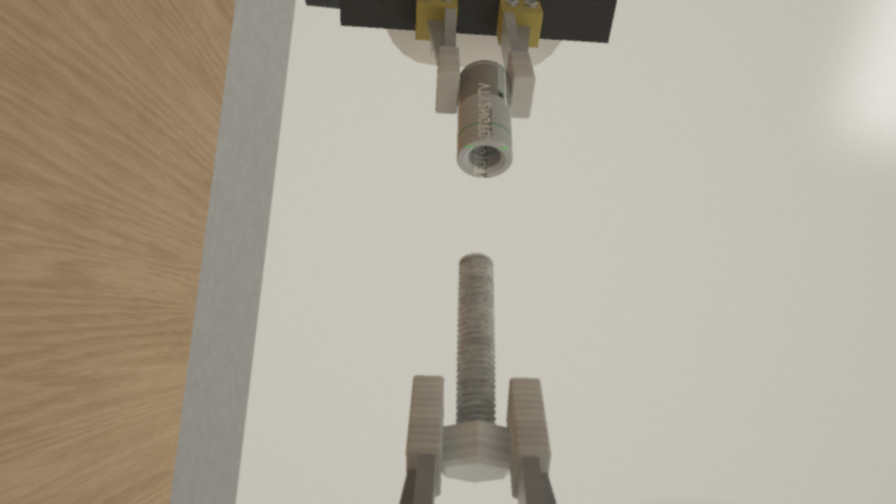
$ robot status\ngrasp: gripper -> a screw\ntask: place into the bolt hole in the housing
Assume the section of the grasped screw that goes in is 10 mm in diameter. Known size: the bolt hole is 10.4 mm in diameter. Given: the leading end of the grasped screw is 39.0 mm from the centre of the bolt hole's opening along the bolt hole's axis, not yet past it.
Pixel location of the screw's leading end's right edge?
(493, 262)
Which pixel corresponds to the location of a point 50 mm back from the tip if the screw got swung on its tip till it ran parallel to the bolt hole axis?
(475, 438)
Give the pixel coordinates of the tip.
(476, 262)
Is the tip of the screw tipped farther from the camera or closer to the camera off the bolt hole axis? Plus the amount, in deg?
0°
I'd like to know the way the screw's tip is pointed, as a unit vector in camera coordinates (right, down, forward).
[0.02, -0.82, 0.57]
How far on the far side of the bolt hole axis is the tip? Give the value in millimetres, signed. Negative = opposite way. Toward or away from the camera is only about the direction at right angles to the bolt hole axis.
-1
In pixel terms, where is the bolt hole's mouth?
(484, 160)
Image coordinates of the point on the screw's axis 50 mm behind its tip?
(475, 438)
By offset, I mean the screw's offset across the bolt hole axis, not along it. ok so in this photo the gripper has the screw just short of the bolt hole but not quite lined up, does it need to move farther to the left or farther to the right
farther to the right
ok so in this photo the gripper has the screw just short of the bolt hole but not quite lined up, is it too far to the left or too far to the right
too far to the left
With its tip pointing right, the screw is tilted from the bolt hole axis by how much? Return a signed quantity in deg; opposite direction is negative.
0
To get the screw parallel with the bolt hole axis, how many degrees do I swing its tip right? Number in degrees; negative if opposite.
0
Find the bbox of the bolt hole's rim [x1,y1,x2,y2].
[468, 148, 501, 171]
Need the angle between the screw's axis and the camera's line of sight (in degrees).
56°
